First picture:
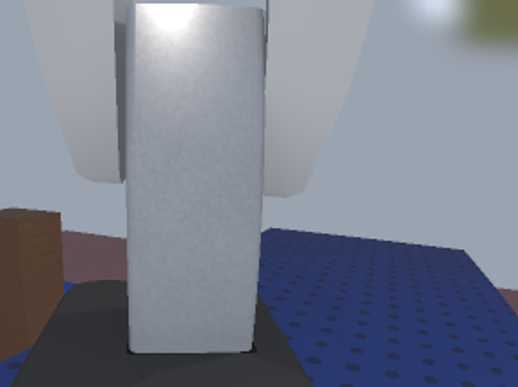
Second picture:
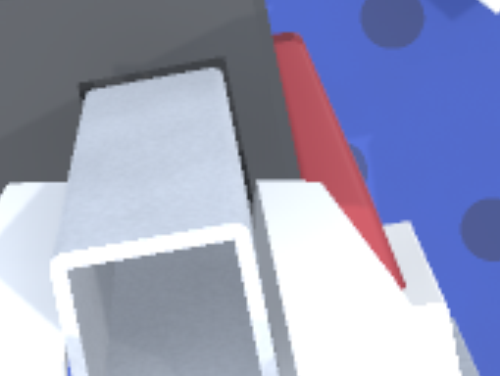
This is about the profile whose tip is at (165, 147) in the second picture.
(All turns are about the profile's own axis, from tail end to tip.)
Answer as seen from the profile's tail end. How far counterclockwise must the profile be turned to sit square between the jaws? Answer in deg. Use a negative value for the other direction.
-11

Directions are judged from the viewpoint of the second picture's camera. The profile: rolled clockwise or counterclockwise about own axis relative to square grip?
counterclockwise

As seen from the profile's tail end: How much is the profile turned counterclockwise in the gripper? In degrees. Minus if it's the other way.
11

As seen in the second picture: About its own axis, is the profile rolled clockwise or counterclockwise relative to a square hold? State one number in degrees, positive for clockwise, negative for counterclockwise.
-11
